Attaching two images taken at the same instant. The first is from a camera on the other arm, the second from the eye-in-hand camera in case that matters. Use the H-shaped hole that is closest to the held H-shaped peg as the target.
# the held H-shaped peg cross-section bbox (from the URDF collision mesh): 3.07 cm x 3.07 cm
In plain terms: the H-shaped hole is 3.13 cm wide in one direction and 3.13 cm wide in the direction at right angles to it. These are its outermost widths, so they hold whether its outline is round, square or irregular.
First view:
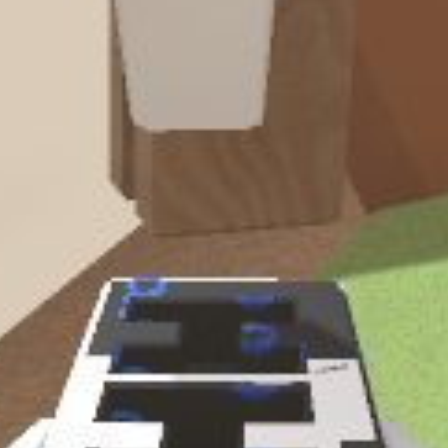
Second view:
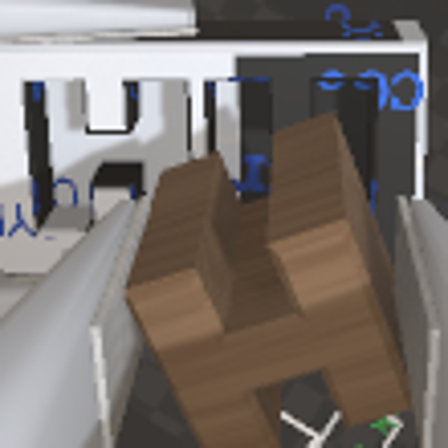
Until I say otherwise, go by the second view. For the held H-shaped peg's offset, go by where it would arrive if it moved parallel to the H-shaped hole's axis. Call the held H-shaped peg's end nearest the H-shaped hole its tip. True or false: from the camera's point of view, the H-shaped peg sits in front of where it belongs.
False

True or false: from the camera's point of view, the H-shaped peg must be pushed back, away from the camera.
False

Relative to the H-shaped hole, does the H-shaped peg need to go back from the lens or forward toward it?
Forward toward the lens, 1.7 mm.

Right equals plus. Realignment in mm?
1.8 mm

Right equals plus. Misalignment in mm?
-1.8 mm

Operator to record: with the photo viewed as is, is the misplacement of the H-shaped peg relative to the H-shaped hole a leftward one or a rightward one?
Leftward

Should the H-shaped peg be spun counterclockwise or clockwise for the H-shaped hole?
Clockwise

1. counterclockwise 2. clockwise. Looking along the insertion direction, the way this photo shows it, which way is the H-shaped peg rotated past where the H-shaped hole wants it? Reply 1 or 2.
1

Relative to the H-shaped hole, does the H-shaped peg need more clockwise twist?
Yes.

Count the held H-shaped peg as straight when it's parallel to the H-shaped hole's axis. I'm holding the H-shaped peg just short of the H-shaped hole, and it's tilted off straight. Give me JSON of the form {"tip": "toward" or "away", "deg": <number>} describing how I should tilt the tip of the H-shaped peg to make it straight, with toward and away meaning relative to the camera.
{"tip": "away", "deg": 1.9}

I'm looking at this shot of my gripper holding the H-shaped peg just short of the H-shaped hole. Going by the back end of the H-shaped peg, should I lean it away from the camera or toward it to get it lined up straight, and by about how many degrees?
Toward the camera, 1.9°

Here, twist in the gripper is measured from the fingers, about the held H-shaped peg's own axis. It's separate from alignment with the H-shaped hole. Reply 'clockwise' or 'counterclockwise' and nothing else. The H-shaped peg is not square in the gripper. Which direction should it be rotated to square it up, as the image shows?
clockwise

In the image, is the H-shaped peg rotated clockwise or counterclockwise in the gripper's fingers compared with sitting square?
counterclockwise

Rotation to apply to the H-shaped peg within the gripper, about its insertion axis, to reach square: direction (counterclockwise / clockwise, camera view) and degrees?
clockwise, 20.1°
